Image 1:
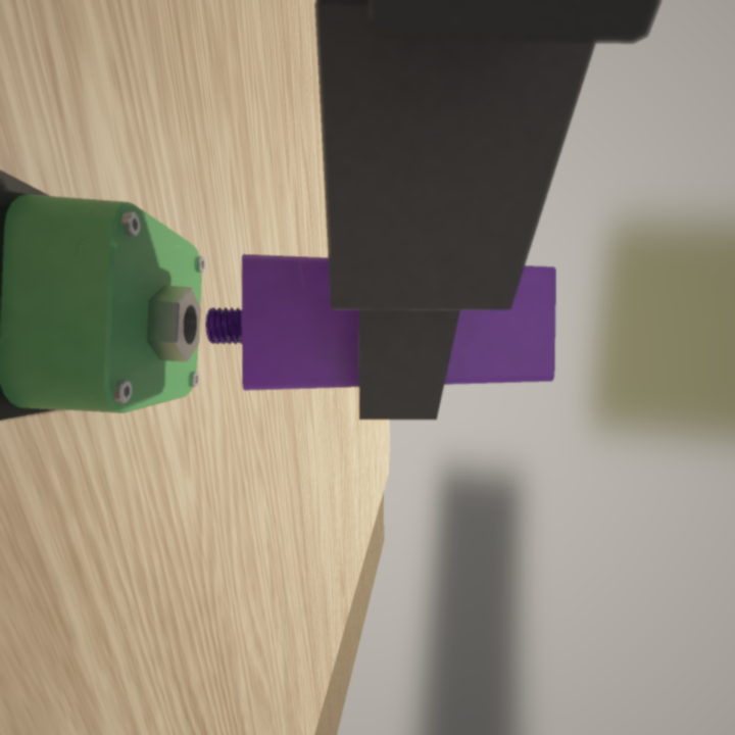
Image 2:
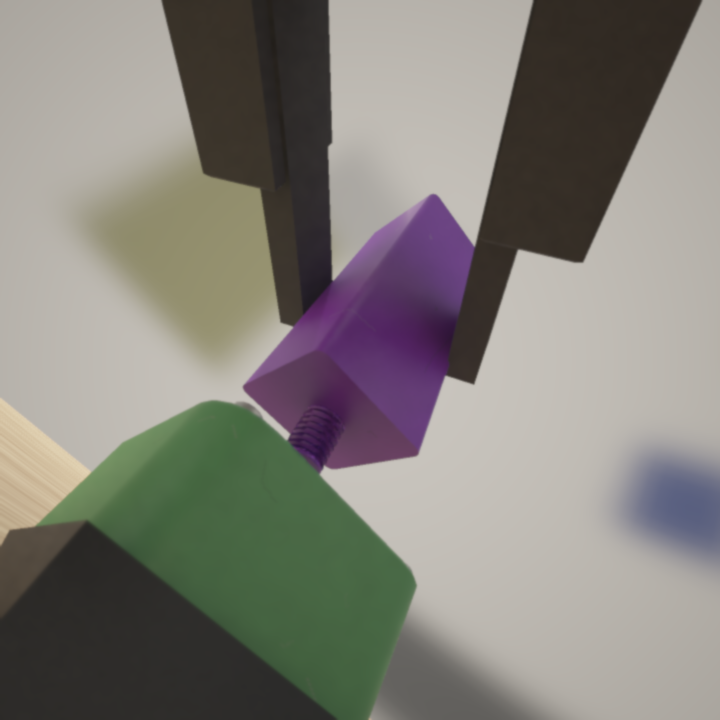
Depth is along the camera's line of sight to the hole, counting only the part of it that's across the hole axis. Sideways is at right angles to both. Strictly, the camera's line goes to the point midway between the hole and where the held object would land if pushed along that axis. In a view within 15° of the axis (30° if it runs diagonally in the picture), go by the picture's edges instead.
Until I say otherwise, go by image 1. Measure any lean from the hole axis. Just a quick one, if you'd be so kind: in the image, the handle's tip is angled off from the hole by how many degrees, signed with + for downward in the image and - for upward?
+3.6°
